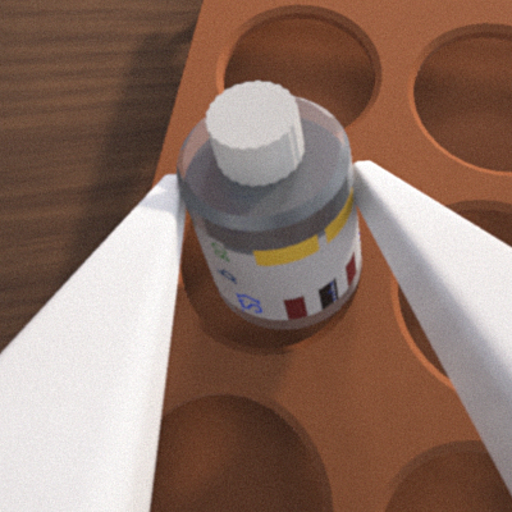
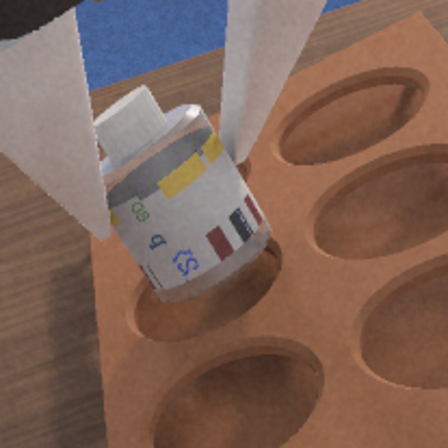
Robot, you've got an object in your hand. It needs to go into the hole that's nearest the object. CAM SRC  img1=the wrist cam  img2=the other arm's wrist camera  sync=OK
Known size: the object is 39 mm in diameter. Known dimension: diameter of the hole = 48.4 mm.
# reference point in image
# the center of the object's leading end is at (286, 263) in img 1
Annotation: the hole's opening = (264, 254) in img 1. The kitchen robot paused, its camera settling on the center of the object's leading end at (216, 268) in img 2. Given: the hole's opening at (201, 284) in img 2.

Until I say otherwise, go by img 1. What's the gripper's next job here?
Swing the object's tail end 4 deg right and 16 deg toward the camera, pivoting on its leading end. Shift the object 0.6 cm left and 0.5 cm away from the camera. Then slide it straight in.
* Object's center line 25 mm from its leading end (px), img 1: (273, 207)
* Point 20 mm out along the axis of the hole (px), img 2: (178, 235)
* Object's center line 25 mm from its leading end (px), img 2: (175, 201)
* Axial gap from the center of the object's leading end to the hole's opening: 0.5 cm
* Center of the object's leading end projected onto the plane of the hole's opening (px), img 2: (222, 280)
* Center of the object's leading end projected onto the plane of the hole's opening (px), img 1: (287, 268)
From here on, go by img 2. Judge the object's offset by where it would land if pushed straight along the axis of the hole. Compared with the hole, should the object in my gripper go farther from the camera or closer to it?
It should go farther from the camera.
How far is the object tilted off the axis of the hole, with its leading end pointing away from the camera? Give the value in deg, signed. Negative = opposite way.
-15
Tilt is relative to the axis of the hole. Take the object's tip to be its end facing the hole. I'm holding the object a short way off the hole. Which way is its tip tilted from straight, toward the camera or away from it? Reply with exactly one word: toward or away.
toward
